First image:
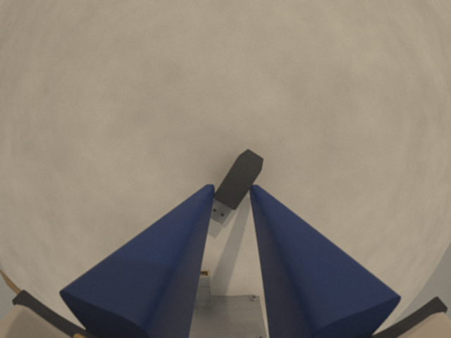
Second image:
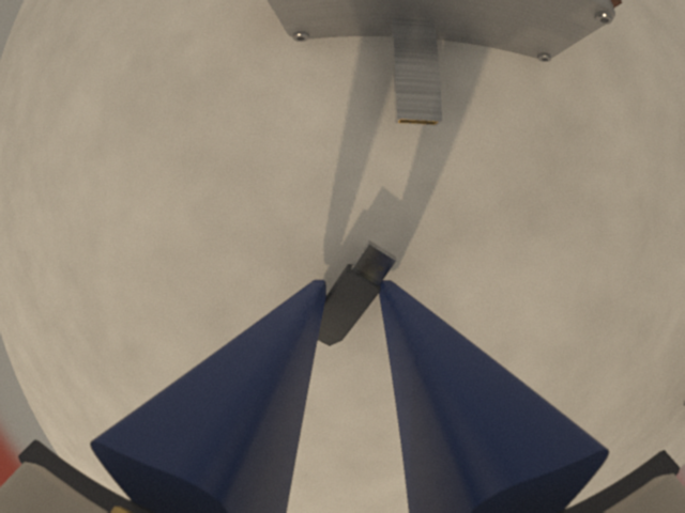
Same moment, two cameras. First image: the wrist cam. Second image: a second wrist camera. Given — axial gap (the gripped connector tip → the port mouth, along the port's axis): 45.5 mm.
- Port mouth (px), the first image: [199, 273]
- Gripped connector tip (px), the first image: [213, 218]
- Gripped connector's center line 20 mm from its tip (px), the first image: [231, 191]
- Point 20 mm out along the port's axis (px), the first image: [196, 252]
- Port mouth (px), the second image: [417, 121]
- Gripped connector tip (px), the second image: [383, 250]
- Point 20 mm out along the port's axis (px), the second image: [418, 178]
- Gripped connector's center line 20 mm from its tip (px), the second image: [353, 292]
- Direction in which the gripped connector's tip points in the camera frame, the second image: [0.52, -0.80, -0.31]
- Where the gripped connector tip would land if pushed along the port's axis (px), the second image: [383, 121]
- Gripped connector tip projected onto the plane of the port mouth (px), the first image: [215, 272]
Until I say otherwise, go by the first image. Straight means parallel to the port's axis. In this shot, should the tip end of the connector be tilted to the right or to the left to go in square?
It should be tilted to the right.
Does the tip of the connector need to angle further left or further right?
Further right
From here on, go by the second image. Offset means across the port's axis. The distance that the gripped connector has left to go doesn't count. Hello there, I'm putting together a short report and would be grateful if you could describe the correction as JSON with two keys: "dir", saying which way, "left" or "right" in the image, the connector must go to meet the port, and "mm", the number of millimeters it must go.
{"dir": "right", "mm": 12}
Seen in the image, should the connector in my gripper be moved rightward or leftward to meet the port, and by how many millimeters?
Rightward, 12 mm
